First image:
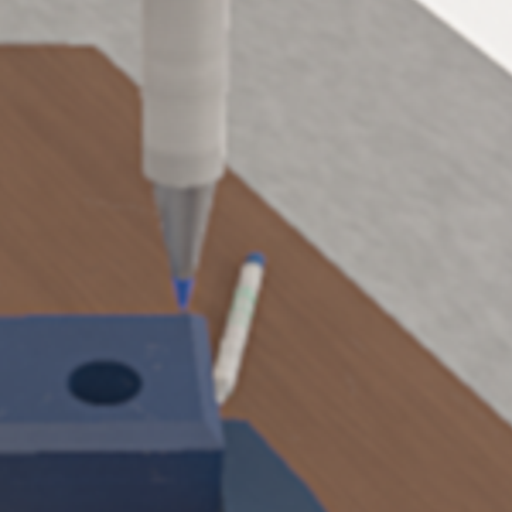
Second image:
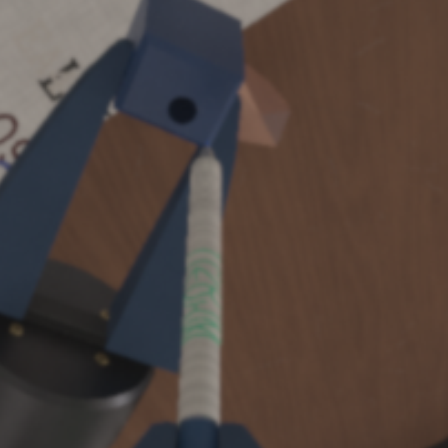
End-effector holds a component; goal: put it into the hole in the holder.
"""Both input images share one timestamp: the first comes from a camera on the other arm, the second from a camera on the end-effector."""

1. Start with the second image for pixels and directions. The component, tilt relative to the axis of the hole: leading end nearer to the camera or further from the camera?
Further
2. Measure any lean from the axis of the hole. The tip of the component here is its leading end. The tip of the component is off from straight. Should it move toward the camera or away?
toward
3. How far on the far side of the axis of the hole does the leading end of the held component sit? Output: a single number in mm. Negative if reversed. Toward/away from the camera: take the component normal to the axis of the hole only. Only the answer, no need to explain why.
4.2
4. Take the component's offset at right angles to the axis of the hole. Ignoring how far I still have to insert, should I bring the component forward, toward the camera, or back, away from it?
I should bring it forward.
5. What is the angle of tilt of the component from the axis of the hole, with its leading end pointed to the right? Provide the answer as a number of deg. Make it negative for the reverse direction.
1
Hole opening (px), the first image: (104, 382)
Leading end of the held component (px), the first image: (182, 306)
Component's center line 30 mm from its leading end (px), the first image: (184, 46)
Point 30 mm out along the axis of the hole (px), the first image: (107, 152)
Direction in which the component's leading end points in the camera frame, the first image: [0.05, 0.78, 0.62]
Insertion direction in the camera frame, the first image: [0.01, 0.76, 0.65]
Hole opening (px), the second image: (182, 110)
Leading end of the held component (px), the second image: (207, 142)
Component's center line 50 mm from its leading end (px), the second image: (204, 232)
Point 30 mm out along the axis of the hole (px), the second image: (180, 162)
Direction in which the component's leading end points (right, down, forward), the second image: [0.00, -0.69, 0.72]
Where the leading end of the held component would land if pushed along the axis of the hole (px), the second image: (206, 124)
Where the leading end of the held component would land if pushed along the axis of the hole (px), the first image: (178, 386)
